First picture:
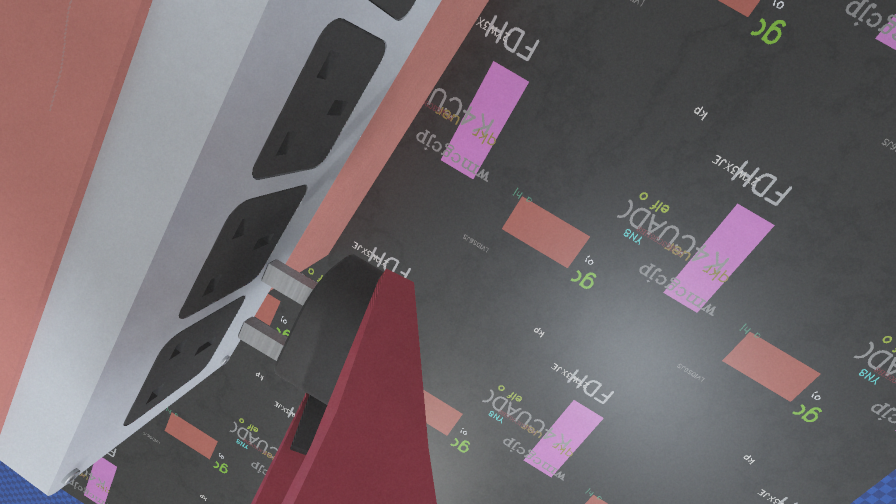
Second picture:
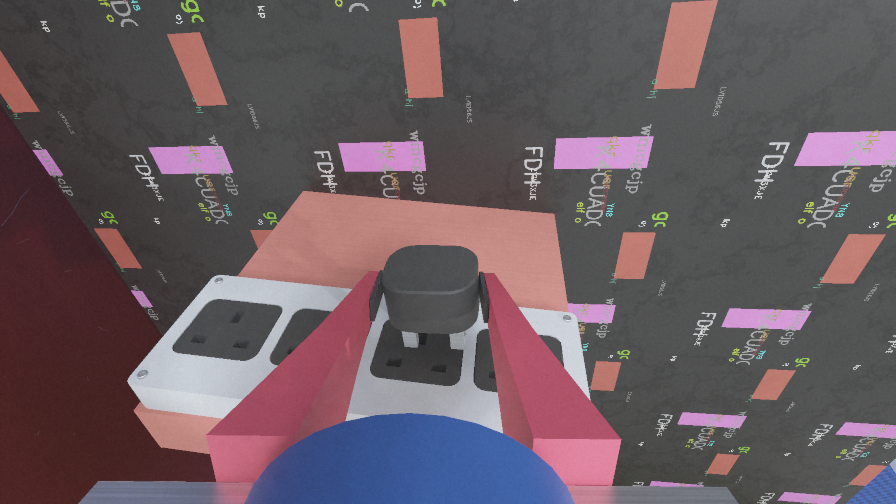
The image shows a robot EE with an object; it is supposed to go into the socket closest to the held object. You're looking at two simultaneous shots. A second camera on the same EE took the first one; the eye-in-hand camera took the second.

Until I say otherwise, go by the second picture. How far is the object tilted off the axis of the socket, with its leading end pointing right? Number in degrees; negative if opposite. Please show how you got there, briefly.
Leading end at (437, 330)
30 mm back along its center line: (432, 284)
If it were straight, that would be at (438, 285)
The difference has a component of 6.8 px left
At about 2.24 px/mm, that's 6.8 / 2.24 = 3.0 mm
Its back end leans asin(3.0 / 30) = 6° that way, so its leading end points right
So: 6

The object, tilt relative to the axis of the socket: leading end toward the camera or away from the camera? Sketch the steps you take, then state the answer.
If it were straight, the object would be seen about 41° from end-on
It's seen about 44° from end-on
Its back end leans 44 - 41 = 3° away from the camera, so its leading end points toward the camera
So: Toward

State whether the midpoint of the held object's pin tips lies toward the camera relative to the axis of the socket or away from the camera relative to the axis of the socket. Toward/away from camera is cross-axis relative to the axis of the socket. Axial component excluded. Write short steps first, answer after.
The second picture: leading end at (437, 330), socket at (419, 349)
The first picture: leading end at (273, 286), socket at (248, 248)
Let g be the gap along the axis, d the offset away from the second picture's camera, and s the offset to the right in the second picture
s ≈ 8.8 mm
In the second picture it looks 8.7 mm out along the axis: 0.63 g + 0.78 d - 0.02 s = 8.7
In the first picture it looks 13.3 mm out along the axis: 0.94 g + 0.24 d + 0.23 s = 13.3
Solving: g = 11.5 mm, d = 2.1 mm
So: Away

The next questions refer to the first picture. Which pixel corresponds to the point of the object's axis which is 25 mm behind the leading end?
(340, 326)

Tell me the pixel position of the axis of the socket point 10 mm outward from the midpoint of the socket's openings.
(274, 267)

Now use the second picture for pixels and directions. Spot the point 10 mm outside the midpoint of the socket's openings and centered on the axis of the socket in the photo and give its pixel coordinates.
(419, 336)

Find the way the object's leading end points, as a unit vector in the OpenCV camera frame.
[0.07, 0.81, 0.58]

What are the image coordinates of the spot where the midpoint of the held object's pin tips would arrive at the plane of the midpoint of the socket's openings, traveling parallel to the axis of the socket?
(437, 346)

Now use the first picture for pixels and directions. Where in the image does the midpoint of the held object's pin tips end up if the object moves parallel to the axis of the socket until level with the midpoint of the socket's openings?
(244, 264)
